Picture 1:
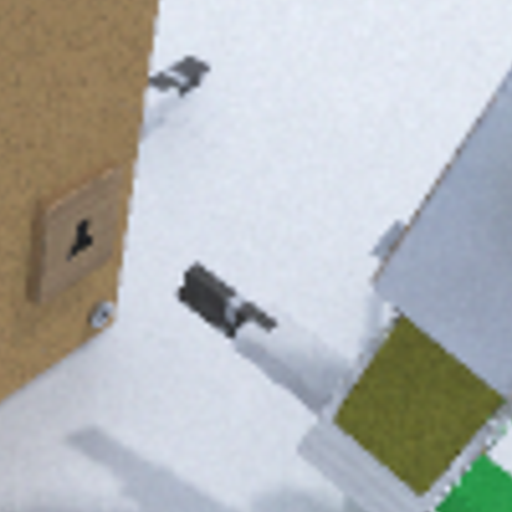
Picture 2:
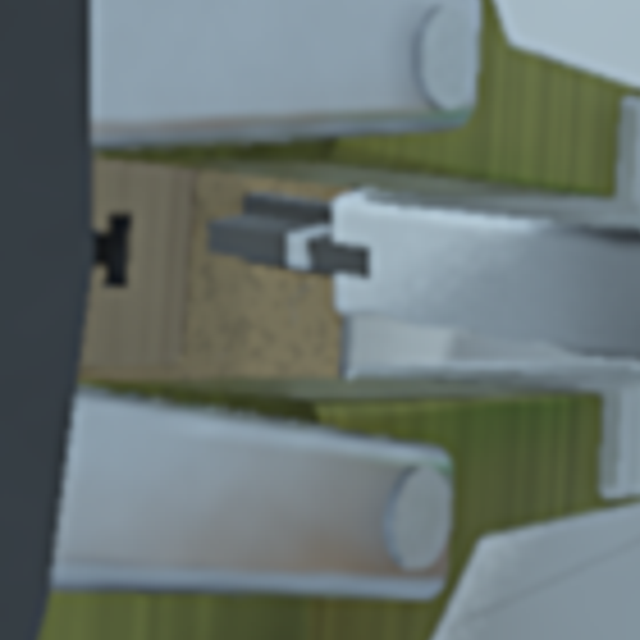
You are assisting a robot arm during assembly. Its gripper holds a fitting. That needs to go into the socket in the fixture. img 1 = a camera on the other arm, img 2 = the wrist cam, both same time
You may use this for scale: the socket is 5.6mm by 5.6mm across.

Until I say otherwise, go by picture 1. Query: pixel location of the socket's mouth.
[81, 236]
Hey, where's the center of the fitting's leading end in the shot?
[189, 276]
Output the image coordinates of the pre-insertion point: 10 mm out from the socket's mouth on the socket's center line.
[137, 266]
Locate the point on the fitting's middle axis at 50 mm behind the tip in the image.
[485, 502]
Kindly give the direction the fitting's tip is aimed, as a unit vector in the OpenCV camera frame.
[-0.69, -0.59, 0.42]
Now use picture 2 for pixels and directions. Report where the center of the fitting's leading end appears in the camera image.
[232, 231]
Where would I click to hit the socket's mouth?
[97, 248]
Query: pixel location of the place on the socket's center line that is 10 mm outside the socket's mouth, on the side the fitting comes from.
[181, 254]
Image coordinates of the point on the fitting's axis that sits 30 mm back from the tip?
[576, 285]
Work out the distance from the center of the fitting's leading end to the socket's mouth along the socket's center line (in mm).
17.4 mm
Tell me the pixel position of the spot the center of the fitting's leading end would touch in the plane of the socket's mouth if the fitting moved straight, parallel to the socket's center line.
[83, 222]
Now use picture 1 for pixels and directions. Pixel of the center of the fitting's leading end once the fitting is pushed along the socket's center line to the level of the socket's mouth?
[90, 223]
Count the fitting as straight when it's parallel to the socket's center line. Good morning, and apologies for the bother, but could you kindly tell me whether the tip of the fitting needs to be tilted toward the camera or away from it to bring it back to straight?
Away
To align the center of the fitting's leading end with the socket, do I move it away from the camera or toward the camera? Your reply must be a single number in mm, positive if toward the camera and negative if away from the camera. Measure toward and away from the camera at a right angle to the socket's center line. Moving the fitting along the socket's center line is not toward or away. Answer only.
+0.5
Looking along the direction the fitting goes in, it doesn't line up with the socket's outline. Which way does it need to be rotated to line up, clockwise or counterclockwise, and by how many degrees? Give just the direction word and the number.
clockwise 12
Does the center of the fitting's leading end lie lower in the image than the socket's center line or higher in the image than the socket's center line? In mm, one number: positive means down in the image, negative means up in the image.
-2.2
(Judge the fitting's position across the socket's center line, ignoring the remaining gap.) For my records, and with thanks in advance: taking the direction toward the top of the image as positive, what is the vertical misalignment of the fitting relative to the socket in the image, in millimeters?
+2.2 mm
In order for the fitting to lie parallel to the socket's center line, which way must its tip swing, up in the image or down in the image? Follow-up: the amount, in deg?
Down, 8 degrees
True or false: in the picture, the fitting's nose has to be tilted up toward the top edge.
False
